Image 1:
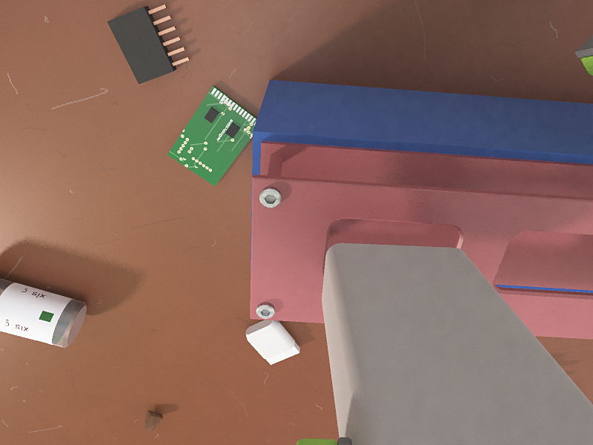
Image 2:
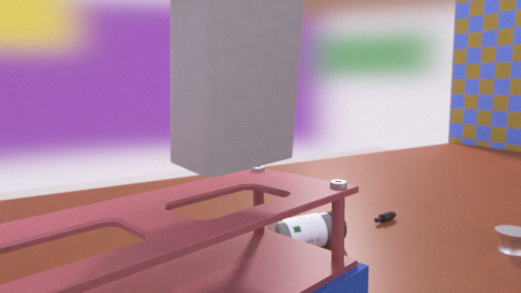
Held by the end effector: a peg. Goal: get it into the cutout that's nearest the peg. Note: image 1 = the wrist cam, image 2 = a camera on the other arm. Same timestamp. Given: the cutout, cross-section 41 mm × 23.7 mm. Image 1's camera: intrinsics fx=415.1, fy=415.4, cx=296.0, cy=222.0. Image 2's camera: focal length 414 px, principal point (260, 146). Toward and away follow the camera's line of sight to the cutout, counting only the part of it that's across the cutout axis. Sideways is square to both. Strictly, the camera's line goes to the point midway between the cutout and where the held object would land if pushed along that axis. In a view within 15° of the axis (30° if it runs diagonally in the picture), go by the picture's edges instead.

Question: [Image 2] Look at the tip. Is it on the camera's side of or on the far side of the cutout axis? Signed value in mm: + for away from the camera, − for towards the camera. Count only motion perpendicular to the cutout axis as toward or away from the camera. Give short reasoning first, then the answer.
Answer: Image 2: tip at (234, 158), cutout at (229, 199)
Image 1: tip at (392, 280), cutout at (391, 255)
Let g be the gap along the axis, d the offset away from image 2's camera, and s the offset to the right in image 2
s ≈ 2.2 mm
In image 2 it looks 13.9 mm out along the axis: 0.96 g + 0.28 d = 13.9
In image 1 it looks -1.8 mm across the axis (right is positive): -0.91 d - 0.42 s = -1.8
Solving: g = 14.2 mm, d = 1.0 mm
Answer: 1.0
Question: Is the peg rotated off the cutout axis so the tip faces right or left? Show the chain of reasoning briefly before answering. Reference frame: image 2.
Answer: Tip at (234, 158)
50 mm back along its center line: (240, 6)
If it were straight, that would be at (229, 8)
The difference has a component of 10.1 px right
At about 3.12 px/mm, that's 10.1 / 3.12 = 3.2 mm
Its back end leans asin(3.2 / 50) = 4° that way, so its tip points left
Answer: left
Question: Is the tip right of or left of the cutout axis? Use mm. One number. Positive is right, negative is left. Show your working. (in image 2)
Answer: Tip at (234, 158), cutout at (229, 199)
Gap along the axis ≈ 14.2 mm
Pushed straight in, it lands at (235, 198)
Its miss has a component of 6.2 px right
Scale that way ≈ 2.87 px/mm
Offset = 6.2 / 2.87 = 2.2 mm
Answer: 2.2
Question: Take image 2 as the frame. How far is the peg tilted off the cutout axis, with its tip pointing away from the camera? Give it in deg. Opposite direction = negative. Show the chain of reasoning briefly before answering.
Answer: If it were straight, the peg would be seen about 80° from end-on
It's seen about 74° from end-on
Its back end leans 80 - 74 = 6° towards the camera, so its tip points away from the camera
Answer: 6
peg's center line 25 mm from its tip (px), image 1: (417, 336)
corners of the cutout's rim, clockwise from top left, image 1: (331, 218), (464, 227), (445, 288), (323, 280)
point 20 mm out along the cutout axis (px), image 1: (404, 296)
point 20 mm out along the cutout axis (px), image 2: (227, 142)
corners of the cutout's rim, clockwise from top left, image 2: (159, 205), (248, 183), (293, 193), (202, 221)
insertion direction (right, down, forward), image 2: [0.02, 0.99, 0.15]
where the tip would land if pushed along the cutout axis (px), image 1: (384, 253)
